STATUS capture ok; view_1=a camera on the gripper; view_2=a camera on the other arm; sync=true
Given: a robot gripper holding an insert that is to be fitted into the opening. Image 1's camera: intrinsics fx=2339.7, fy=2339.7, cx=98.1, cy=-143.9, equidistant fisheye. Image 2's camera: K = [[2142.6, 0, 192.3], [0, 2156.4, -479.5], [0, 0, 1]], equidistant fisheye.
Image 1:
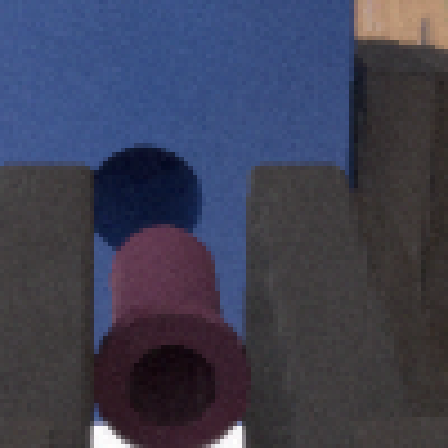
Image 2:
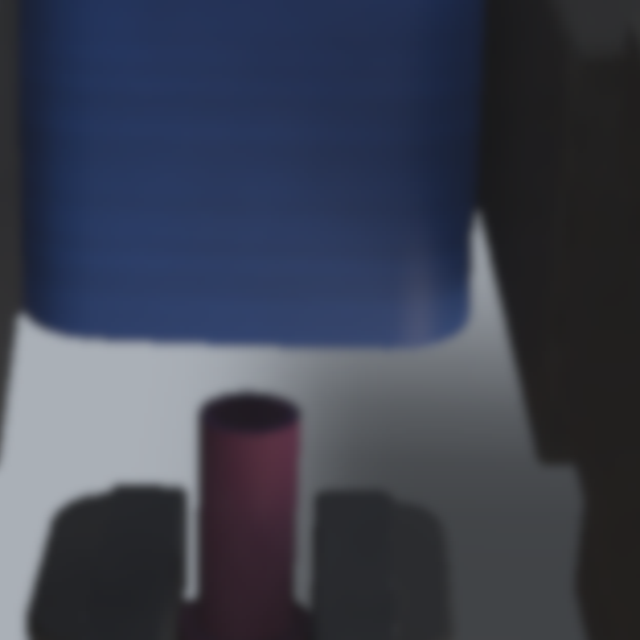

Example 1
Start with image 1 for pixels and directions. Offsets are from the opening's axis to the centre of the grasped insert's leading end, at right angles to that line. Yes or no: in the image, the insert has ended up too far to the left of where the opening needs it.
No
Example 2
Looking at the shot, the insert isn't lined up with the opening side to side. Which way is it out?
Right
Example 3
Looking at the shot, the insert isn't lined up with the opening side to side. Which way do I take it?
Left
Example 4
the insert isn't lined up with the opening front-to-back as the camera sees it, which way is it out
back, away from the camera
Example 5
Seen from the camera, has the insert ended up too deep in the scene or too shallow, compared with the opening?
Too deep
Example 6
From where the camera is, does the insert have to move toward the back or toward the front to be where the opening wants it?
front
